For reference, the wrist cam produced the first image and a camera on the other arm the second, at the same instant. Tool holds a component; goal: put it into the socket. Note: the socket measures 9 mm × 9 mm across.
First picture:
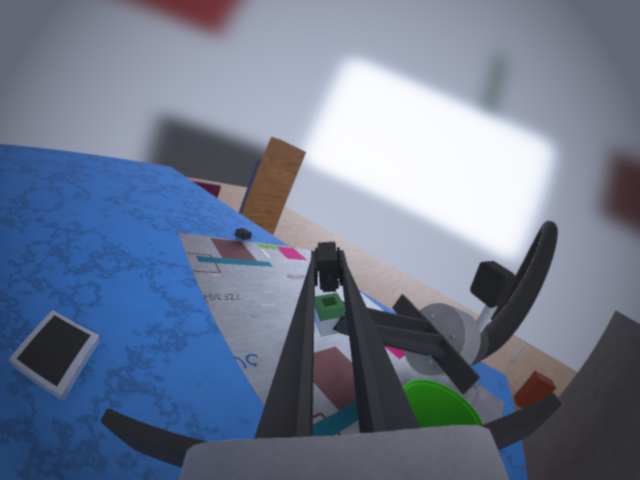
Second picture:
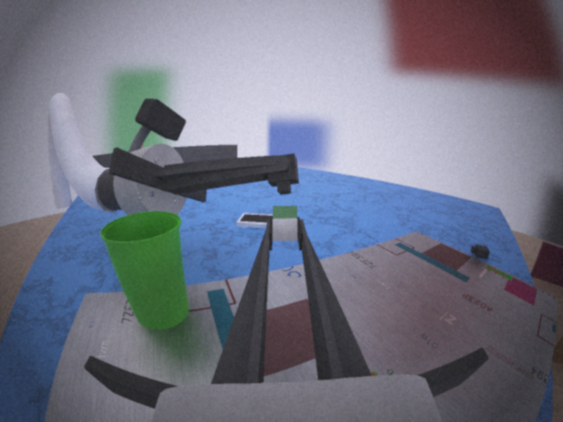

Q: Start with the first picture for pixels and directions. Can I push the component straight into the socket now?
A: No. Tilt the component's rear end 3° right and 4° away from the camera, pivoting on its tip. Twist it 15° counterclockwise, as seen from its rear end. Then slide it straight in.
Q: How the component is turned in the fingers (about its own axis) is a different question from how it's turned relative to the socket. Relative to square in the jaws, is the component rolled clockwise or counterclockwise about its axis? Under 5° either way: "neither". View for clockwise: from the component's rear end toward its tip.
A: neither
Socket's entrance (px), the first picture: (329, 301)
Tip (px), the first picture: (329, 288)
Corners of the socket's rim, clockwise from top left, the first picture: (320, 298), (333, 296), (337, 304), (324, 306)
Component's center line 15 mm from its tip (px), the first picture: (328, 269)
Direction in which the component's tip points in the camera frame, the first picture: [0.08, 0.89, 0.44]
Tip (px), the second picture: (284, 192)
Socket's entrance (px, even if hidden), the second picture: (284, 207)
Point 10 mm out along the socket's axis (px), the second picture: (284, 194)
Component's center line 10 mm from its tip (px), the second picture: (283, 180)
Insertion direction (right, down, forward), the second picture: [0.00, 0.99, -0.16]
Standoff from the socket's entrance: 10.9 mm
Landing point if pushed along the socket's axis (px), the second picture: (284, 207)
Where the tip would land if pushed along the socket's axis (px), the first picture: (329, 301)
